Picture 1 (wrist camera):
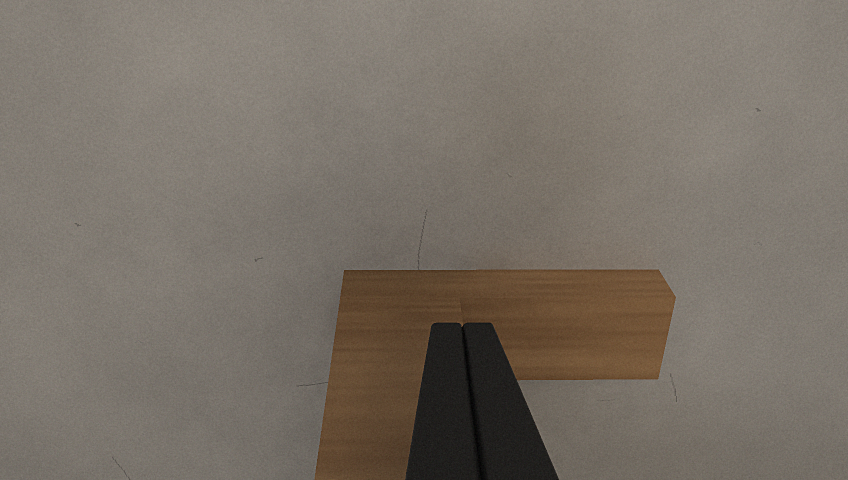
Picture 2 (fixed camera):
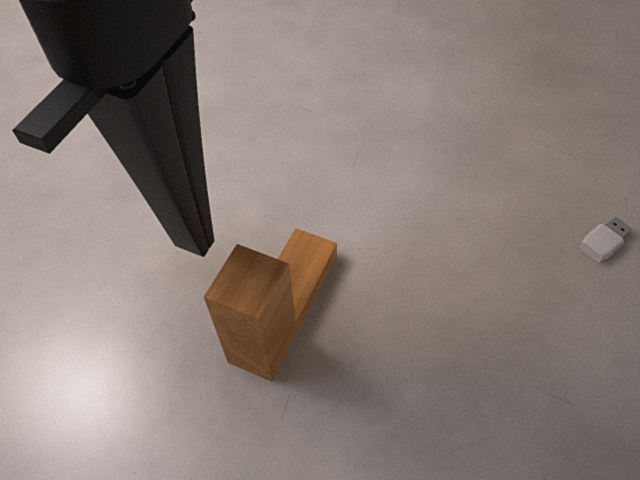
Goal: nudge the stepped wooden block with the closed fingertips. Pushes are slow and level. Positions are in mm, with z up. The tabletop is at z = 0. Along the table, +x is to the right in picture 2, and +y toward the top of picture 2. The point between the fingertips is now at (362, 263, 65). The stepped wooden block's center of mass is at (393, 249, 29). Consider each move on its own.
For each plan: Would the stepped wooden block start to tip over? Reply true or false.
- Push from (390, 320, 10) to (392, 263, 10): false
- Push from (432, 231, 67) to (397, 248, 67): true
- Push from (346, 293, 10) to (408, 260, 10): false
